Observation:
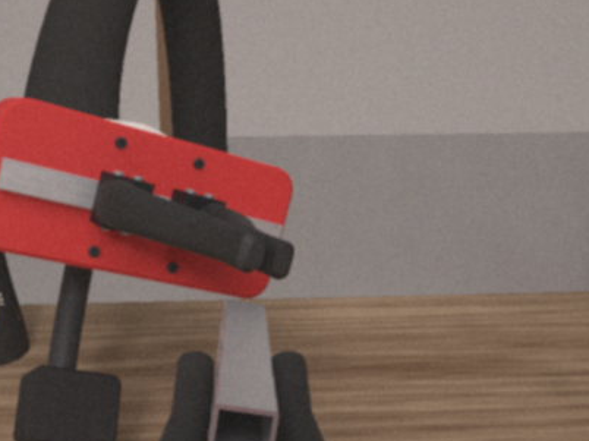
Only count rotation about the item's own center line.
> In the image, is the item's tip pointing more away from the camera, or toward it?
Away
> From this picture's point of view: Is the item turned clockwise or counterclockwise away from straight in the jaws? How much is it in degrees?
Clockwise, 9°
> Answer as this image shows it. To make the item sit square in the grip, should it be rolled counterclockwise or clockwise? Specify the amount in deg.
Counterclockwise, 9°
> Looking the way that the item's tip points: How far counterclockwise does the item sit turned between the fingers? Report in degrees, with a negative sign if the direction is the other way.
-9
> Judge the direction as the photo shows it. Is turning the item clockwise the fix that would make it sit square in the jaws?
No
